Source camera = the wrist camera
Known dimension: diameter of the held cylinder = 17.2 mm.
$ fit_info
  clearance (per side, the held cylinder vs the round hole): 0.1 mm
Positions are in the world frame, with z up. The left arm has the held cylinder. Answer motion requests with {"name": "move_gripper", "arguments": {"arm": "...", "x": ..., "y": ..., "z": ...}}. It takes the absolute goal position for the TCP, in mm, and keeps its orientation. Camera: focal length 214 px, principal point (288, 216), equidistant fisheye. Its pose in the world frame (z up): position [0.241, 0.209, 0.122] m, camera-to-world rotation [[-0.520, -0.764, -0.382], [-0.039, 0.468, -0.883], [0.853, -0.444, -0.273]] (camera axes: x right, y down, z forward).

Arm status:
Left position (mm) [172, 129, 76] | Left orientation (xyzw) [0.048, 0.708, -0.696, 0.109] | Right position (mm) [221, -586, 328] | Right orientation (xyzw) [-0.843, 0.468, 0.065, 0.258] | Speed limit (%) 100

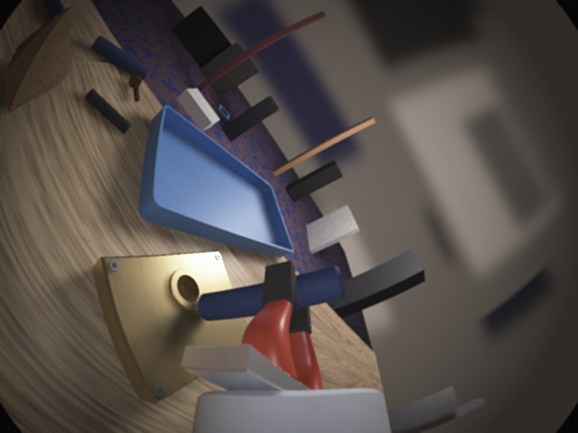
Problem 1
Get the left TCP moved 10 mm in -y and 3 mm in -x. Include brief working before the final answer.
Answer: Now at [172, 129, 76]
Move by [-3, -10, 0]
x: 172 - 3 = 169
y: 129 - 10 = 119
z: 76 + 0 = 76
=> {"name": "move_gripper", "arguments": {"arm": "left", "x": 169, "y": 119, "z": 76}}
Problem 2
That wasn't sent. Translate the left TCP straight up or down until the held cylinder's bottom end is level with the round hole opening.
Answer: {"name": "move_gripper", "arguments": {"arm": "left", "x": 172, "y": 129, "z": 74}}
